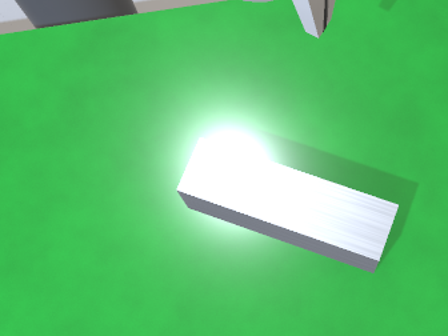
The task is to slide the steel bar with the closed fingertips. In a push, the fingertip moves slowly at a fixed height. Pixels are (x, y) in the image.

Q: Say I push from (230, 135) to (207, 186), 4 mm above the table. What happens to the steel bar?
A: It slides, and turns counterclockwise by about 25° (seen from above).

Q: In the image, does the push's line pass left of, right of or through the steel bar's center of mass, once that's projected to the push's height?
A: Left of it

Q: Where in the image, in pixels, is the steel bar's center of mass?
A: (288, 206)

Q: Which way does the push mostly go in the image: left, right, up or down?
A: down
